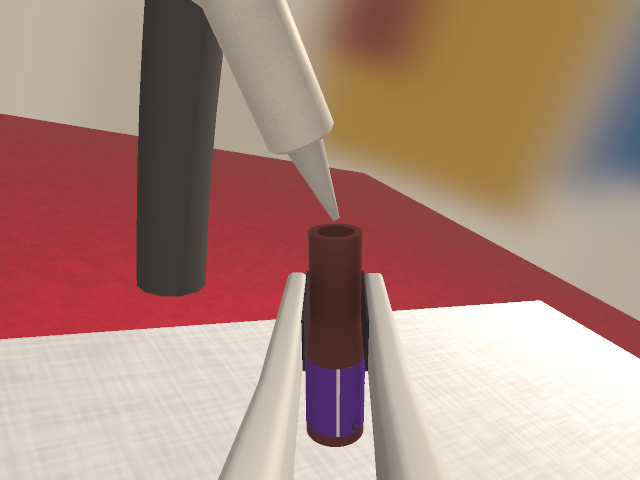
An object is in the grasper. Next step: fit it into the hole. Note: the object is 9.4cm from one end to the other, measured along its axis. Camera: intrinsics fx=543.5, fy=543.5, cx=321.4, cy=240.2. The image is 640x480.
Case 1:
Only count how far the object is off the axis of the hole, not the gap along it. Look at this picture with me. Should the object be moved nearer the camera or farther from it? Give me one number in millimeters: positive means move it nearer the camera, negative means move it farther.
-2.8 mm
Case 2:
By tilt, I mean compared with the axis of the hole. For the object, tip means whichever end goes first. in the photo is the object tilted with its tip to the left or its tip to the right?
right
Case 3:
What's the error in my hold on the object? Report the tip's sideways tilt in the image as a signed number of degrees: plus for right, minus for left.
21°
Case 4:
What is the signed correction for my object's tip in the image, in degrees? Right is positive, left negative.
-21°
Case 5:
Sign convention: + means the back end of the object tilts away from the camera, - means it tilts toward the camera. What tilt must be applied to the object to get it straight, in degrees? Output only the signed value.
+12
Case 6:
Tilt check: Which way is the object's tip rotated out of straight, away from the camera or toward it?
The tip is rotated 12° away from the camera.
